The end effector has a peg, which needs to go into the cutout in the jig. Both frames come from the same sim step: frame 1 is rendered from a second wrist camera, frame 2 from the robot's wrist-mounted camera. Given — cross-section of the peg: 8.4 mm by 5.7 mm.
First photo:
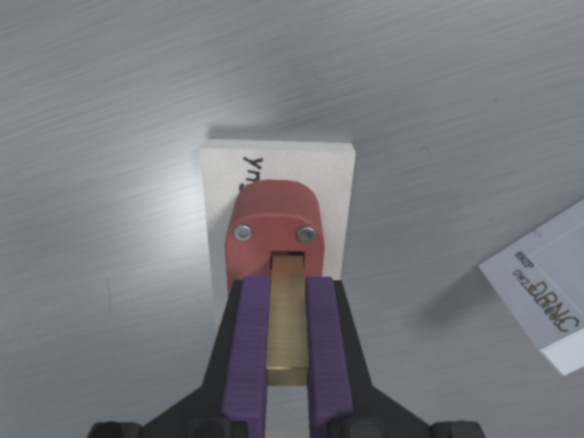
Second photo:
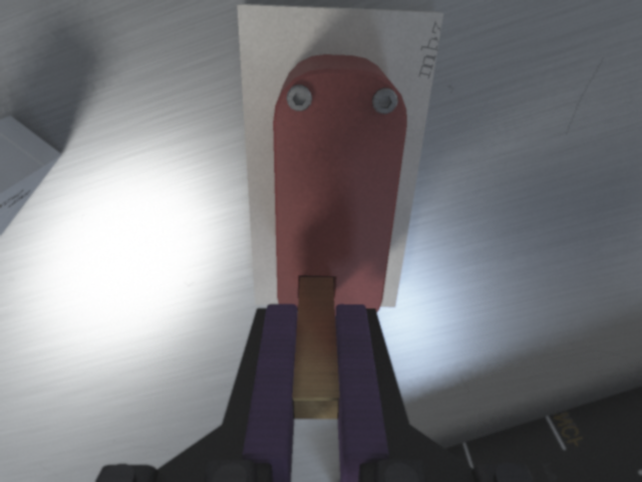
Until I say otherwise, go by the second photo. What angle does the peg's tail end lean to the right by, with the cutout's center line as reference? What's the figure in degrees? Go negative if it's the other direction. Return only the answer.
0

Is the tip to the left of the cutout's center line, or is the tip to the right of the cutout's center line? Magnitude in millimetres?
Left, 0.1 mm

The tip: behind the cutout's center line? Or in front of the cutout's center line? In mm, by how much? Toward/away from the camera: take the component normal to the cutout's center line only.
In front, 0.7 mm
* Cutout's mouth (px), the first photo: [287, 261]
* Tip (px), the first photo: [287, 263]
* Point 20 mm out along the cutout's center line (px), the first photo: [287, 311]
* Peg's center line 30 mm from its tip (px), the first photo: [287, 347]
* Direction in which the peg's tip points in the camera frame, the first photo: [-0.01, -0.50, 0.86]
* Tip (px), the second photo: [316, 285]
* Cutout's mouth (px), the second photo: [316, 287]
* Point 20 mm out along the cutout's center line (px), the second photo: [316, 343]
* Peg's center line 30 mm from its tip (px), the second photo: [316, 377]
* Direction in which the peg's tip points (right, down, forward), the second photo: [-0.01, -0.50, 0.86]
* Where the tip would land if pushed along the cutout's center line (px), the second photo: [316, 285]
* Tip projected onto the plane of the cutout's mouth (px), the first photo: [287, 263]
